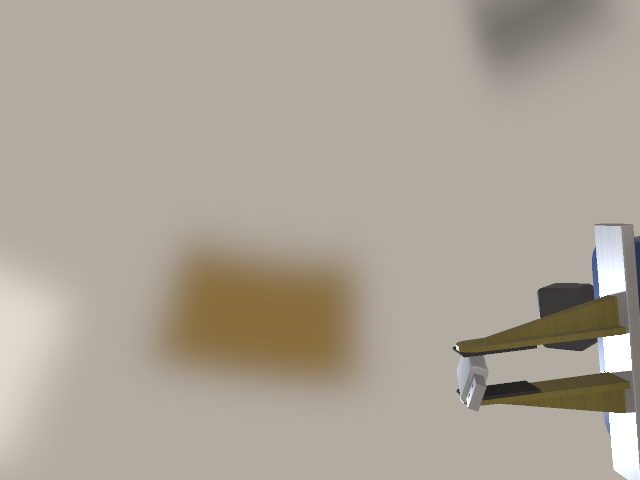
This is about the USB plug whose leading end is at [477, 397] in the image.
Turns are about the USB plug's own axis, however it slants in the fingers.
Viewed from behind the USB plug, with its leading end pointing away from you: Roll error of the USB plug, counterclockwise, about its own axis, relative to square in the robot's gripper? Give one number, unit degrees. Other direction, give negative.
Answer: 21.8
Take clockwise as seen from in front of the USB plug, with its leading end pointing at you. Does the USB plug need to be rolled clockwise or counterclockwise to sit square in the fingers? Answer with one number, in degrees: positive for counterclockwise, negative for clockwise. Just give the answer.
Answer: 21.8
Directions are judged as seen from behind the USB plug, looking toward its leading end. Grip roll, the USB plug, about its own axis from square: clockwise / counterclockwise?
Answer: counterclockwise
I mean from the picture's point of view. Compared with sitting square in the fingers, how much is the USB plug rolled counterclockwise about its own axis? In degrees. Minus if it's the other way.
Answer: -21.8
